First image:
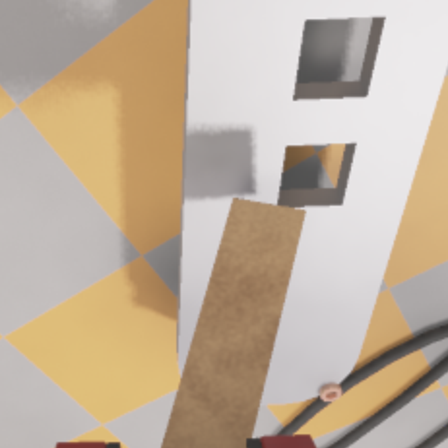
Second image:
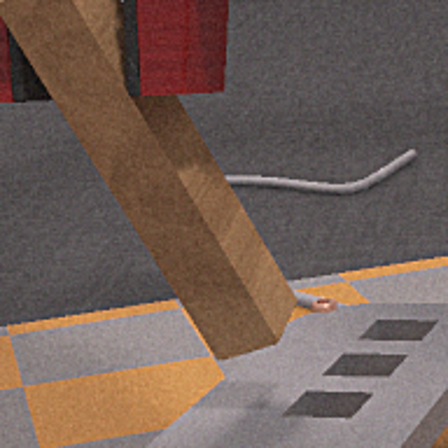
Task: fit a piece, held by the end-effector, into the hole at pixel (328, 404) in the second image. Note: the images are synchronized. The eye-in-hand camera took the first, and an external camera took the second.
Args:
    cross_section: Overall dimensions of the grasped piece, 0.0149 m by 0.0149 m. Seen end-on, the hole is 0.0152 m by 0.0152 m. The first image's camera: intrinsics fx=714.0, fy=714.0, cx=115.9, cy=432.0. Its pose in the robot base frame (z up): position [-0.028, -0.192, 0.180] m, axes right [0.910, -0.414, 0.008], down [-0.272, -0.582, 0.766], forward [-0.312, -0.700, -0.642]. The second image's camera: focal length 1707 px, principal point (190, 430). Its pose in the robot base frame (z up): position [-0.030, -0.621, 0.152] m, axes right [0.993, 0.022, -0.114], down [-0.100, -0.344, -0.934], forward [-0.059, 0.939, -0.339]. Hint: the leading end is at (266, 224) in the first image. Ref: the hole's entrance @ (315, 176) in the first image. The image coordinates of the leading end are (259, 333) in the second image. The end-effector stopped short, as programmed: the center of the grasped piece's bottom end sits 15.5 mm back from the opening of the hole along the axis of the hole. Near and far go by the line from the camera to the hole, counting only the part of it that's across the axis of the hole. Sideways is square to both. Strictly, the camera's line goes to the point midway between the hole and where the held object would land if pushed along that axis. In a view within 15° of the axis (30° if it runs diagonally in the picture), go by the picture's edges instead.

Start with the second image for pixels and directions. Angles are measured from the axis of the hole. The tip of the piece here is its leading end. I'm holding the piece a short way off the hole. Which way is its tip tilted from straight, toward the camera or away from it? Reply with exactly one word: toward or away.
away
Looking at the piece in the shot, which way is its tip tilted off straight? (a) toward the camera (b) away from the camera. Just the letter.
b
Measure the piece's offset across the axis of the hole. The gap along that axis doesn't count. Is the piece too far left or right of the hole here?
left
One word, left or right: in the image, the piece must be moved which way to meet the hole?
right
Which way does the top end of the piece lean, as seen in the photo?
Left
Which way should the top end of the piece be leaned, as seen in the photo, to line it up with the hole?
Right
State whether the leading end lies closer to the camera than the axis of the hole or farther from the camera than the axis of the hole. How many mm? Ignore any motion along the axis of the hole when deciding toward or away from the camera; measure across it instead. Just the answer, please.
3.5 mm farther
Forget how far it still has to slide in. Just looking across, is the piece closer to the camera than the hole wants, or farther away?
farther away
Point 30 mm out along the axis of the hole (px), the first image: (343, 258)
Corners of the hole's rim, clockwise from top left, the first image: (285, 145), (357, 142), (342, 205), (276, 208)
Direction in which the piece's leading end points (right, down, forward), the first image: [0.28, -0.89, 0.35]
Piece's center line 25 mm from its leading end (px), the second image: (200, 235)
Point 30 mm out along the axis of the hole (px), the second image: (314, 263)
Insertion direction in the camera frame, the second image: [0.11, 0.93, 0.34]
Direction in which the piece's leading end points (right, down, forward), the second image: [0.49, 0.76, 0.43]
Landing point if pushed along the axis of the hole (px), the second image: (267, 404)
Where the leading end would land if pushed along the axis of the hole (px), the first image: (256, 184)
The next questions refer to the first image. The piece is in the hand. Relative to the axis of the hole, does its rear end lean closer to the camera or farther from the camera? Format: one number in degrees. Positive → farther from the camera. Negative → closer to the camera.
9.7
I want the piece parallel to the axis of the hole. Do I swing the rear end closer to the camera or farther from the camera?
Closer
